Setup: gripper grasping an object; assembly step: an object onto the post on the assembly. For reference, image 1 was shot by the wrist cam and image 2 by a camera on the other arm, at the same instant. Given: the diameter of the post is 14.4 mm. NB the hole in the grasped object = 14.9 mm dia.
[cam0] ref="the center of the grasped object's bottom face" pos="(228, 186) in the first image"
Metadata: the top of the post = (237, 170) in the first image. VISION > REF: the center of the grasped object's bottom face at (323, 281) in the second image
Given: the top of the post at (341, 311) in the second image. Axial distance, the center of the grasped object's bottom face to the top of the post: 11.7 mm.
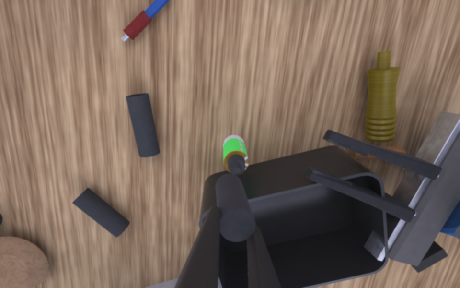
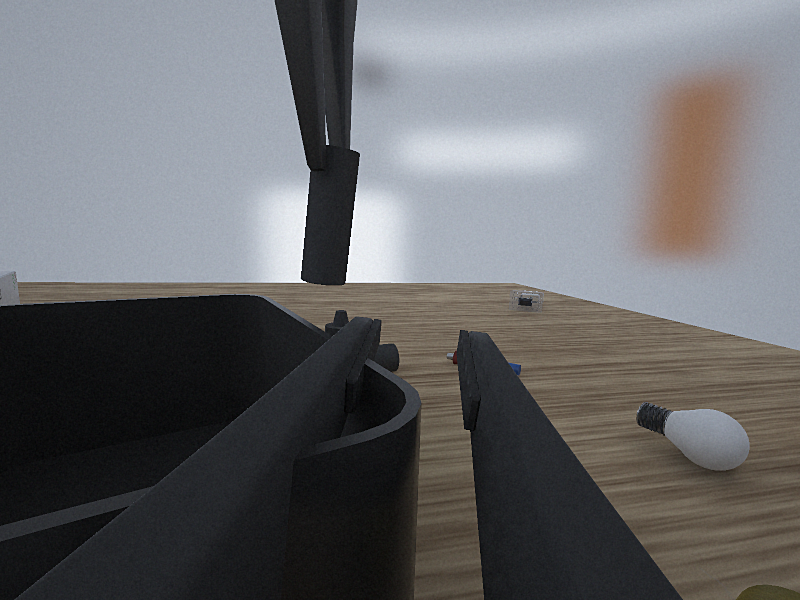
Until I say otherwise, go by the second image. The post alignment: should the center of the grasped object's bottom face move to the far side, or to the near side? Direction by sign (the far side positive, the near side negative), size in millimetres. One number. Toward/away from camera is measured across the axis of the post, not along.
-6
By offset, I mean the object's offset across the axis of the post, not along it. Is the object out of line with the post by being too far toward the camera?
No
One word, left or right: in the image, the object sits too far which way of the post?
left
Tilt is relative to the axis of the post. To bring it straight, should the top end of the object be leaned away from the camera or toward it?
Lean it 2.4 degrees away from the camera.
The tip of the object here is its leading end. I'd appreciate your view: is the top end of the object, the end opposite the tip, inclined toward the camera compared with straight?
Yes
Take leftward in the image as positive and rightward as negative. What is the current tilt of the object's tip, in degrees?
5.9°
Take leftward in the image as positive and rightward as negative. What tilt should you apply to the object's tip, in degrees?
-5.9°
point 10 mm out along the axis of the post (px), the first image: (238, 176)
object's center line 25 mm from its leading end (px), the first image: (232, 201)
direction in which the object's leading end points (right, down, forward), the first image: [-0.09, -0.22, 0.97]
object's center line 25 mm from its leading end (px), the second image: (329, 221)
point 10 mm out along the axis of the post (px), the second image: (341, 287)
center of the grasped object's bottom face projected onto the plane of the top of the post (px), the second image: (323, 308)
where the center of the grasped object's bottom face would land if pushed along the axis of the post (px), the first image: (228, 178)
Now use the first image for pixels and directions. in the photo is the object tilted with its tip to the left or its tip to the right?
left
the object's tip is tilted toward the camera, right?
no
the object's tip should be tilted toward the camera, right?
yes
